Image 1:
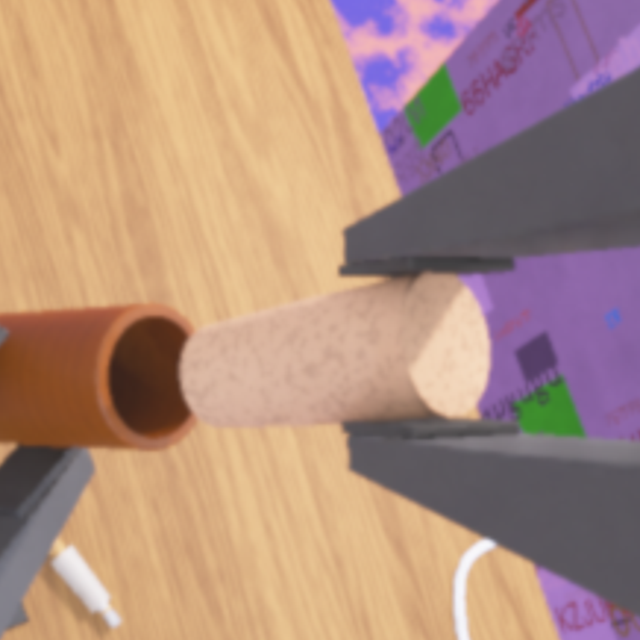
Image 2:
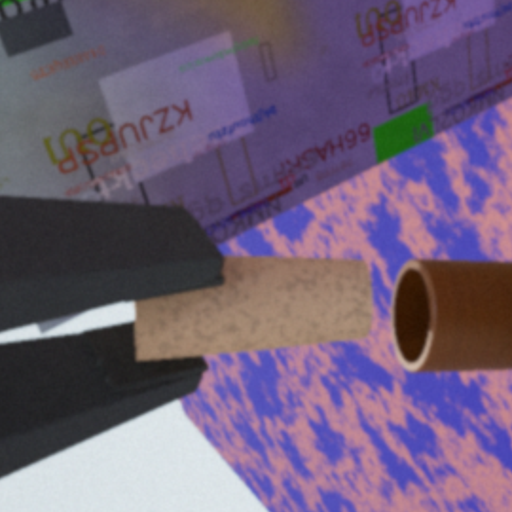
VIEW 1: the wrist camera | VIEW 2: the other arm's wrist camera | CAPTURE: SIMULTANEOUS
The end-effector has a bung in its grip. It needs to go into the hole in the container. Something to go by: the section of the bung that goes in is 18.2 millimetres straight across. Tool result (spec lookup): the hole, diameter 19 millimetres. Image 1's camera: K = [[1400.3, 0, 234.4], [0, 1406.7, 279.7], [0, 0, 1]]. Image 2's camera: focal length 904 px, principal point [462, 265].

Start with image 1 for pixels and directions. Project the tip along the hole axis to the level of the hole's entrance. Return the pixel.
[180, 376]
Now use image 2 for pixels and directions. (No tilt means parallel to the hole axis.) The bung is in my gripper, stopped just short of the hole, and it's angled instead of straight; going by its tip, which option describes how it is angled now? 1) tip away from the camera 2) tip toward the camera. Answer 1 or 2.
2
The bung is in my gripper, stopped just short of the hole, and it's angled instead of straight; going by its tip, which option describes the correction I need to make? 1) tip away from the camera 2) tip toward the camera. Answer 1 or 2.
1
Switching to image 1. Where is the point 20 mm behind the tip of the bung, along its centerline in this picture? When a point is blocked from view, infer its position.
[317, 361]
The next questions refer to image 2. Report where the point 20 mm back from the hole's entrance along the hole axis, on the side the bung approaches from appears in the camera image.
[313, 315]
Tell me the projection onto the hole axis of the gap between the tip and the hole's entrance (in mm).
9 mm
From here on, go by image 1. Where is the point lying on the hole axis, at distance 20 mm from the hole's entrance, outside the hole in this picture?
[245, 375]
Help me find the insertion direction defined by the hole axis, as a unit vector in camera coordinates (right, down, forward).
[-0.69, 0.06, 0.72]
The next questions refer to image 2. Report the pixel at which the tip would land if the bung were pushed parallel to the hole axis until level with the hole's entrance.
[403, 299]
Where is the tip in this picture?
[362, 298]
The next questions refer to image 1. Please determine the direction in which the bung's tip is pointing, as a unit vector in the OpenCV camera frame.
[-0.71, 0.15, 0.69]
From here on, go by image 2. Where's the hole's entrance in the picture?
[410, 315]
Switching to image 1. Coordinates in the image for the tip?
[218, 376]
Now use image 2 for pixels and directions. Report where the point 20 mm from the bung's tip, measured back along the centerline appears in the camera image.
[260, 302]
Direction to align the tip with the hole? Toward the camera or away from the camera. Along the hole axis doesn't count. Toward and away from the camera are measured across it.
toward
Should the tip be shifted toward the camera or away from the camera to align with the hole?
toward
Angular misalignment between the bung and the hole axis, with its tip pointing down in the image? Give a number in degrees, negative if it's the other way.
-3
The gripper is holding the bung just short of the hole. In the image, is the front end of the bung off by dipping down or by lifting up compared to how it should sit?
up
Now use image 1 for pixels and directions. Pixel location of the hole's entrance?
[155, 376]
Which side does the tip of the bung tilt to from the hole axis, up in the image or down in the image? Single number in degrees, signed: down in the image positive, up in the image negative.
6
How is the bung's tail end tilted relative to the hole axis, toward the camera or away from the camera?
away
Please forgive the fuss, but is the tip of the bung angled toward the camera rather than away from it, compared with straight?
Yes
